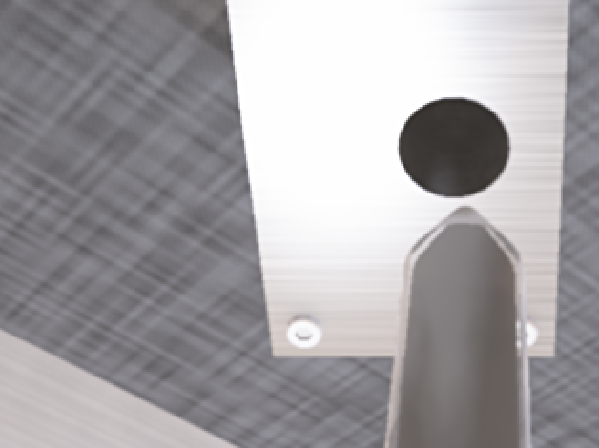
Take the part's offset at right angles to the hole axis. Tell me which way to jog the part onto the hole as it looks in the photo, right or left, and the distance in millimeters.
Left, 2.0 millimeters

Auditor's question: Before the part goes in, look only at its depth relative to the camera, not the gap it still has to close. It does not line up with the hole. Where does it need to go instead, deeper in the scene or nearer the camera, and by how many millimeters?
Deeper in the scene, 4.4 mm

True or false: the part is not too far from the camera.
True

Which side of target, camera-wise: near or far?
Near.
